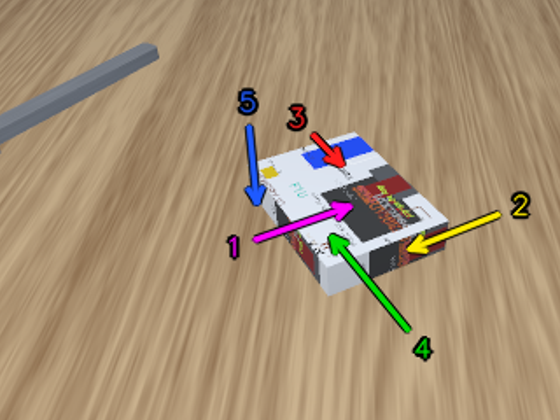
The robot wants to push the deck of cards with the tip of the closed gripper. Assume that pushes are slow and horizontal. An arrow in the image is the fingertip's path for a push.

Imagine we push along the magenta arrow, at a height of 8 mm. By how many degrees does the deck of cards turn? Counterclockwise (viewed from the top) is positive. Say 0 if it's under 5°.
0
